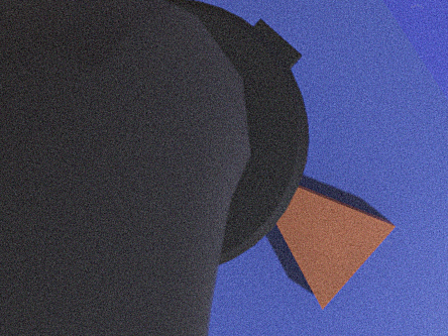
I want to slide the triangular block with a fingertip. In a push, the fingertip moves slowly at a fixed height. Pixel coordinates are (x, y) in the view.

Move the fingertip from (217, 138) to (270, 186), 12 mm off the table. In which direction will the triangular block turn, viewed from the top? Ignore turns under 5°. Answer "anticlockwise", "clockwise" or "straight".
straight
